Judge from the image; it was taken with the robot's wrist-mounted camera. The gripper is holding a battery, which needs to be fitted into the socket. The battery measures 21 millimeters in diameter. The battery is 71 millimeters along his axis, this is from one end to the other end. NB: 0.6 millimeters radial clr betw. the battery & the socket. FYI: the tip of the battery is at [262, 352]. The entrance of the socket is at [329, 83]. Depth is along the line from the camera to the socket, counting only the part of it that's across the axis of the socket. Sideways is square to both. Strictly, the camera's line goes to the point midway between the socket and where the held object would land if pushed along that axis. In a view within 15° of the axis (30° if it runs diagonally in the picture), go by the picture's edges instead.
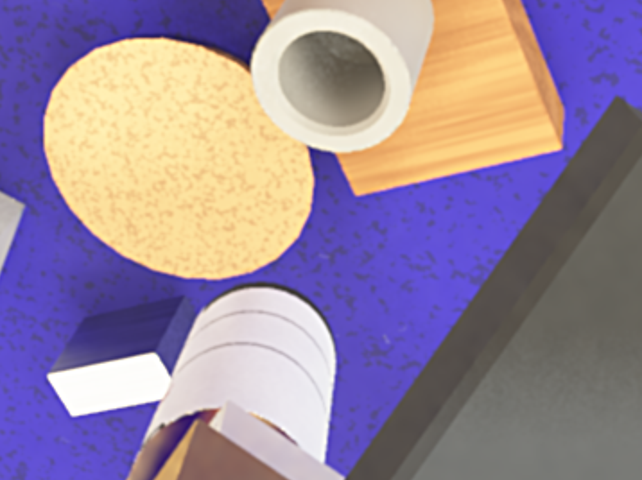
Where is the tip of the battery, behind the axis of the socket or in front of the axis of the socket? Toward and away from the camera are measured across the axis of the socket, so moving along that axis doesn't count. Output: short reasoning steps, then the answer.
Tip at [262, 352], socket at [329, 83]
Gap along the axis ≈ 62.7 mm
Pushed straight in, it lands at [359, 111]
Its miss has a component of 14.2 px away from the viewer
Scale that way ≈ 4.22 px/mm
Offset = 14.2 / 4.22 = 3.4 mm
Answer: Behind
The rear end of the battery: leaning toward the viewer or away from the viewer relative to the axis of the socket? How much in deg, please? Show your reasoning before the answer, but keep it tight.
If it were straight, the battery would be seen about 48° from end-on
It's seen about 27° from end-on
Its rear end leans 48 - 27 = 21° toward the viewer, so its tip points away from the viewer
Answer: 21° toward
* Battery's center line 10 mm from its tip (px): [252, 388]
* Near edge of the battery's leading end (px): [290, 285]
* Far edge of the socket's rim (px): [311, 125]
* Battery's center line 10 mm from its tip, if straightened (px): [239, 409]
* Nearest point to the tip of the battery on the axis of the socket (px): [219, 314]
